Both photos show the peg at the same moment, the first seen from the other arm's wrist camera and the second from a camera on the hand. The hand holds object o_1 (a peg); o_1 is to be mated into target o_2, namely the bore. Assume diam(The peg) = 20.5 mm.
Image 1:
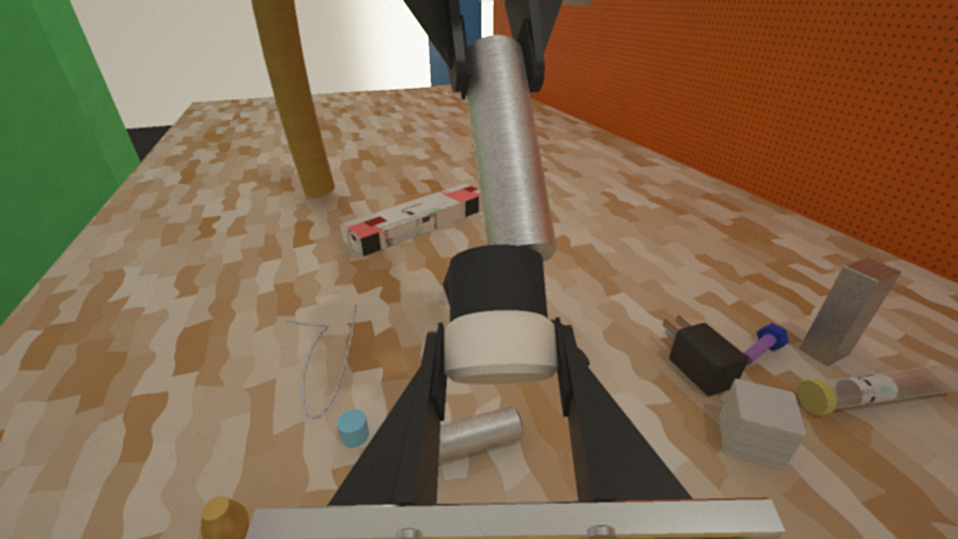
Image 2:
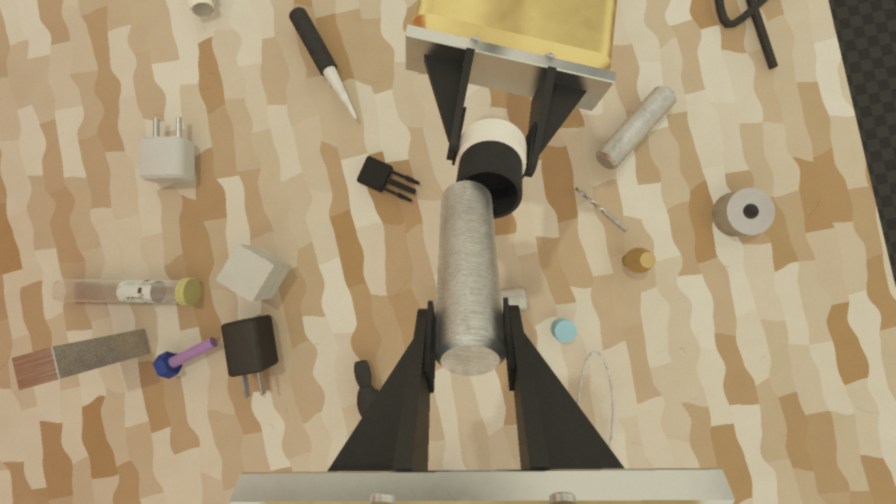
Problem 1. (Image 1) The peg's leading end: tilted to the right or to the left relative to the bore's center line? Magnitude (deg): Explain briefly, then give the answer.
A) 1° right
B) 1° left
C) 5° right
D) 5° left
Leading end at [524, 260]
50 mm back along its center line: [501, 114]
If it were straight, that would be at [514, 123]
The difference has a component of 13.1 px to the left
At about 3.01 px/mm, that's 13.1 / 3.01 = 4.4 mm
Its back end leans asin(4.4 / 50) = 5° that way, so its leading end points to the right
Answer: C
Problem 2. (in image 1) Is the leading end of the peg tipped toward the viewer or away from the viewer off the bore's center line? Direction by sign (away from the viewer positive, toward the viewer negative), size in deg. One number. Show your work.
Leading end at [524, 260]
50 mm back along its center line: [501, 114]
If it were straight, that would be at [514, 123]
The difference has a component of 11.8 px toward the viewer
At about 2.01 px/mm, that's 11.8 / 2.01 = 5.9 mm
Its back end leans asin(5.9 / 50) = 7° that way, so its leading end points away from the viewer
Answer: 7
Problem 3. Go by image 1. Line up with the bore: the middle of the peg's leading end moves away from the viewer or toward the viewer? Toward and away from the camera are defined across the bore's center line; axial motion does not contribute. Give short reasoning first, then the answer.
Image 1: leading end at [524, 260], bore at [496, 263]
Image 2: leading end at [466, 198], bore at [487, 195]
Let g be the gap along the axis, d the offset away from image 1's camera, and s the offset to the right in image 1
s ≈ 8.3 mm
In image 1 it looks 0.3 mm out along the axis: 0.93 g - 0.36 d + 0.01 s = 0.3
In image 2 it looks 1.9 mm out along the axis: 0.68 g + 0.72 d - 0.13 s = 1.9
Solving: g = 1.3 mm, d = 2.9 mm
Answer: toward
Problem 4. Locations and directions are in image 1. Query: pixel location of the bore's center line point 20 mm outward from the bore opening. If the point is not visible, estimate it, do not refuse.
[493, 202]
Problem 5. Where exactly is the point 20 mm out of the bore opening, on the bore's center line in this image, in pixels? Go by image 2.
[484, 232]
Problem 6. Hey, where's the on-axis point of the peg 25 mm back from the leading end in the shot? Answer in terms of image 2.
[467, 241]
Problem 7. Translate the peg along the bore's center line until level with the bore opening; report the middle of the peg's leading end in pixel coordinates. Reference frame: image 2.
[466, 196]
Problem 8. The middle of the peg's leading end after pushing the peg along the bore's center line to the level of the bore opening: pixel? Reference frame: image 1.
[524, 264]
